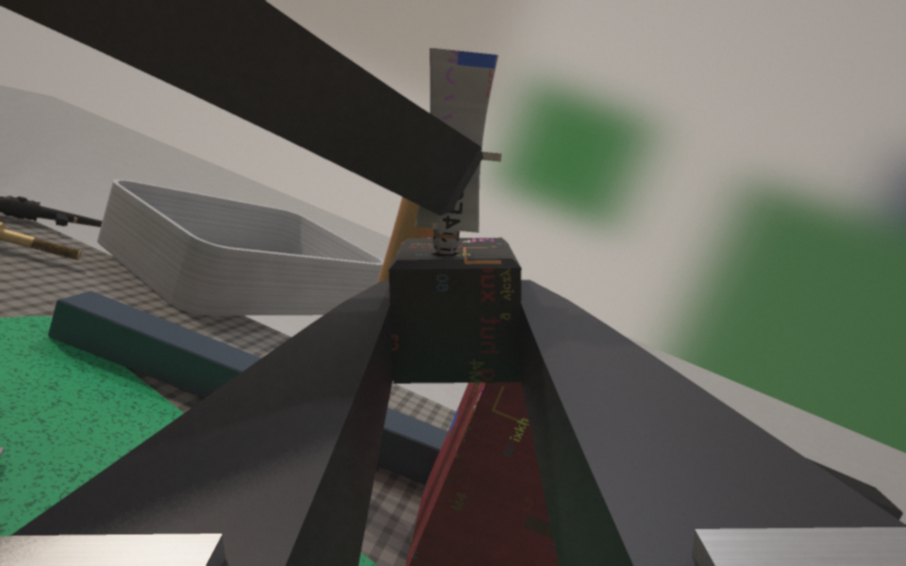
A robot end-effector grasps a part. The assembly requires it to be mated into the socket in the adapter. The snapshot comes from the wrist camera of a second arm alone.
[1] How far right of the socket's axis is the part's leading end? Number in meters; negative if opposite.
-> 0.000
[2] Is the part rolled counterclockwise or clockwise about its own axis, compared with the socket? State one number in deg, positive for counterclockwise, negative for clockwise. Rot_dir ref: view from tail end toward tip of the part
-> 0
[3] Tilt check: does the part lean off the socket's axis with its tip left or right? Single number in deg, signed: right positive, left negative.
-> -6
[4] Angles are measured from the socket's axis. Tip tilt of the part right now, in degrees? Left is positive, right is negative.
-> +6°
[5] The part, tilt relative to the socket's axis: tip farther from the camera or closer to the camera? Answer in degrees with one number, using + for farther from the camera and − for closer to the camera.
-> 0
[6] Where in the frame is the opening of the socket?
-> (445, 253)
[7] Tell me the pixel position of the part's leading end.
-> (444, 252)
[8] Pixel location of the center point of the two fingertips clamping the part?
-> (466, 183)
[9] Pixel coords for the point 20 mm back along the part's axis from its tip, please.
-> (454, 154)
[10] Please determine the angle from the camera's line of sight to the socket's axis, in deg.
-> 79
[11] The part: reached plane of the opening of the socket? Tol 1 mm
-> Yes
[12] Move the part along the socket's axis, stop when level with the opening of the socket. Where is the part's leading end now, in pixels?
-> (444, 253)
